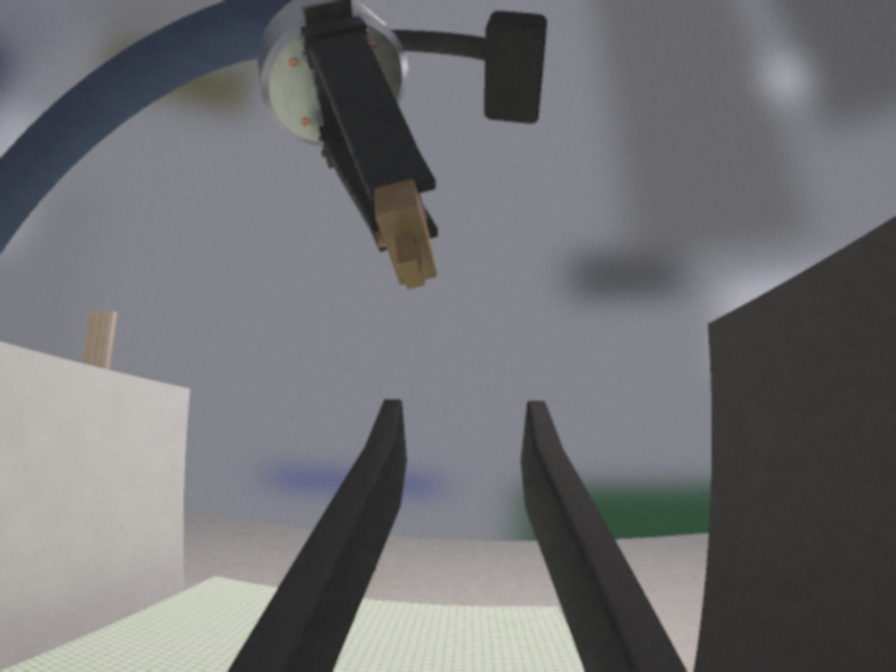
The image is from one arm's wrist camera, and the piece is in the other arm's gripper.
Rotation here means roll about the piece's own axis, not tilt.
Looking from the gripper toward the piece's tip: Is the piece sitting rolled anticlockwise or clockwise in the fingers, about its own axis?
clockwise
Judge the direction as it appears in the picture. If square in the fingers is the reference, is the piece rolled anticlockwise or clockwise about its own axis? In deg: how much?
anticlockwise, 8.9 degrees
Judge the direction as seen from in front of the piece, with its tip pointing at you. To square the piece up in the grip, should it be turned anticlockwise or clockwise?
clockwise
